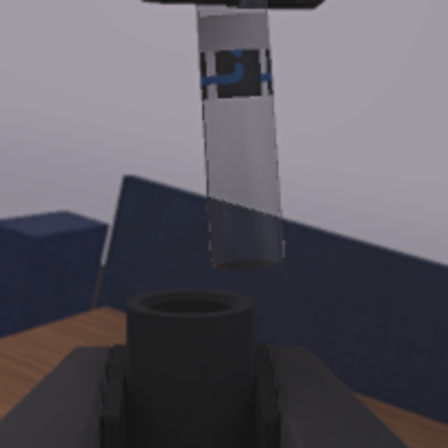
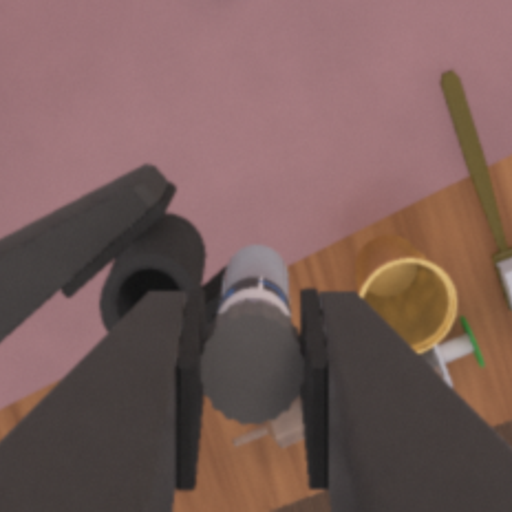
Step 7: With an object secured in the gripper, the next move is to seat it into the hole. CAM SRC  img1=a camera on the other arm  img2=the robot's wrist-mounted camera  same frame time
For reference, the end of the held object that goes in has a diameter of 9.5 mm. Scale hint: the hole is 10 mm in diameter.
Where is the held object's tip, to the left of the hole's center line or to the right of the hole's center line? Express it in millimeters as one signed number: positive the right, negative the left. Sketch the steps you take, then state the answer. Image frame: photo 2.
Leading end at x=256, y=276, hole at x=148, y=304
Gap along the axis ≈ 1.5 mm
Pushed straight in, it lands at x=256, y=273
Its miss has a component of 101.6 px to the right
Scale that way ≈ 6.66 px/mm
Offset = 101.6 / 6.66 = 15.3 mm
So: 15.3
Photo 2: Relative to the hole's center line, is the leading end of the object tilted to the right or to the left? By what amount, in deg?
1° right
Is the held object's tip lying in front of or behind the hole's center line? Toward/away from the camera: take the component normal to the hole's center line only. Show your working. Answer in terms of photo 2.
Photo 2: leading end at x=256, y=276, hole at x=148, y=304
Photo 1: leading end at x=248, y=264, hole at x=190, y=302
Let g be the gap along the axis, d the offset away from photo 2's camera, and s the offset to the right in photo 2
s ≈ 15.3 mm
In photo 2 it looks -8.0 mm out along the axis: 0.32 g + 0.94 d - 0.12 s = -8.0
In photo 1 it looks 4.6 mm out along the axis: 0.98 g - 0.16 d + 0.13 s = 4.6
Solving: g = 1.5 mm, d = -7.1 mm
So: In front
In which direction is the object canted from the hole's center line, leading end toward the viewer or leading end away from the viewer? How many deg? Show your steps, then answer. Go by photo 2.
If it were straight, the object would be seen about 17° from end-on
It's seen about 13° from end-on
Its rear end leans 17 - 13 = 4° toward the viewer, so its leading end points away from the viewer
So: 4° away
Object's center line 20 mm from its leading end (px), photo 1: x=238, y=106
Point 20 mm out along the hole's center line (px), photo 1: x=190, y=125
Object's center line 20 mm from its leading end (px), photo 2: x=254, y=312
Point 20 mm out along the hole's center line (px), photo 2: x=133, y=354
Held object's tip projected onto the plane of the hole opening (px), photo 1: x=248, y=276
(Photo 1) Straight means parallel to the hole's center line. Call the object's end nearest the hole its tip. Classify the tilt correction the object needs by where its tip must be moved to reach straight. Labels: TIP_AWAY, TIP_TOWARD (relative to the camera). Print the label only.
TIP_AWAY
